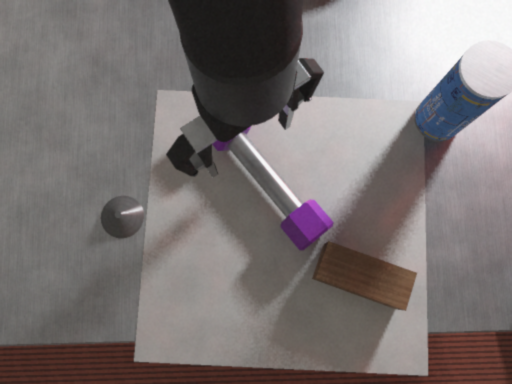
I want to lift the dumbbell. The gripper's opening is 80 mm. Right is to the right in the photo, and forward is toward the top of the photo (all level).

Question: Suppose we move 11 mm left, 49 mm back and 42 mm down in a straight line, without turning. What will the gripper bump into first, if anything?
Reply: The dumbbell
